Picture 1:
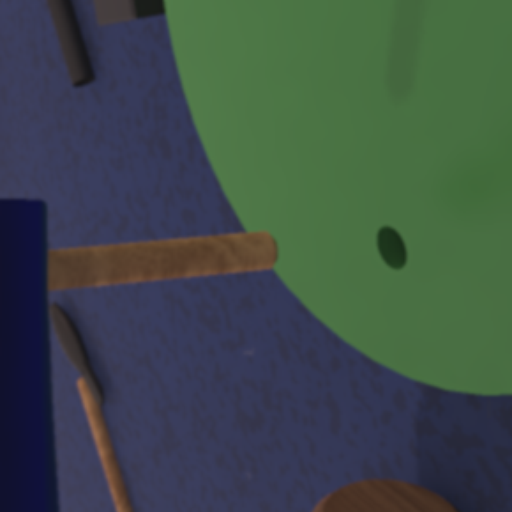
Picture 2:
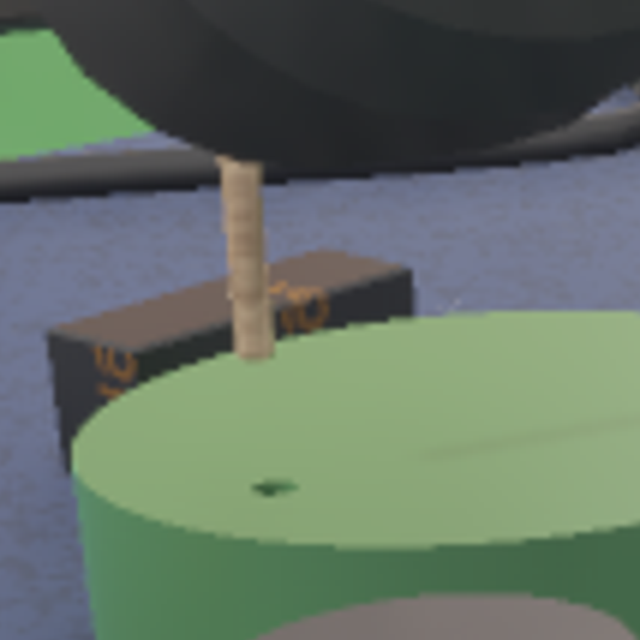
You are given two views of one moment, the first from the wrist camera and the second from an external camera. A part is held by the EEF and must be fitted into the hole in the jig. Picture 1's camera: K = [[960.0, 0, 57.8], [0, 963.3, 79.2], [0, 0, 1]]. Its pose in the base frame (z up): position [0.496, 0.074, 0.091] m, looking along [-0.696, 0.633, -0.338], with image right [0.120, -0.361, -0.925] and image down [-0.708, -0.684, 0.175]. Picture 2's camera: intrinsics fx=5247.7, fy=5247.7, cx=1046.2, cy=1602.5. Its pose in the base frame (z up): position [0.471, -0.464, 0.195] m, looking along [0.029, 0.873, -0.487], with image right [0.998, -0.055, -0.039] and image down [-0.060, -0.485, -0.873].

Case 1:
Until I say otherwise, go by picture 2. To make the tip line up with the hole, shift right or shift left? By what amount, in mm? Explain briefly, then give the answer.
Tip at x=256, y=360, hole at x=274, y=488
Gap along the axis ≈ 13.4 mm
Pushed straight in, it lands at x=270, y=477
Its miss has a component of 3.6 px left
Scale that way ≈ 8.94 px/mm
Offset = 3.6 / 8.94 = 0.4 mm
Answer: Right, 0.4 mm

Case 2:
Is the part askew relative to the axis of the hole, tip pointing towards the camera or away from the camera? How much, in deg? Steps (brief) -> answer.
If it were straight, the part would be seen about 75° from end-on
It's seen about 85° from end-on
Its rear end leans 85 - 75 = 10° away from the camera, so its tip points towards the camera
Answer: Towards, 10°

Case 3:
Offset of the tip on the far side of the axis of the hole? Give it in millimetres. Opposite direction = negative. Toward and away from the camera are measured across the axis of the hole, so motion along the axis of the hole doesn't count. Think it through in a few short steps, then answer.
Picture 2: tip at x=256, y=360, hole at x=274, y=488
Picture 1: tip at x=272, y=249, hole at x=391, y=247
Let g be the gap along the axis, d the offset away from picture 2's camera, and s the offset to the right in picture 2
s ≈ -0.4 mm
In picture 2 it looks 14.1 mm out along the axis: 0.96 g + 0.29 d = 14.1
In picture 1 it looks -3.5 mm across the axis (down is positive): -0.84 d - 0.54 s = -3.5
Solving: g = 13.4 mm, d = 4.4 mm
Answer: +4.4

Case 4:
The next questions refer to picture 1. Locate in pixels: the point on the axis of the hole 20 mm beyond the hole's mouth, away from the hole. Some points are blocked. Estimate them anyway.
x=243, y=290

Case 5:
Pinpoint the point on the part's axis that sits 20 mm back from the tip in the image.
x=105, y=265

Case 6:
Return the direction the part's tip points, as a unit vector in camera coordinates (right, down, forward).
[0.97, -0.05, 0.22]

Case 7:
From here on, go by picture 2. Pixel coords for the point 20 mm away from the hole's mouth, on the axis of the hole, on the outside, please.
x=254, y=311

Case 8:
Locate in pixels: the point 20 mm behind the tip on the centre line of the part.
x=240, y=175

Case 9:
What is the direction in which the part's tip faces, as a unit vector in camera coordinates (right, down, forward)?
[0.04, 0.95, 0.32]

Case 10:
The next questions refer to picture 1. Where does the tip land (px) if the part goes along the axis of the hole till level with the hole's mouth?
x=367, y=223
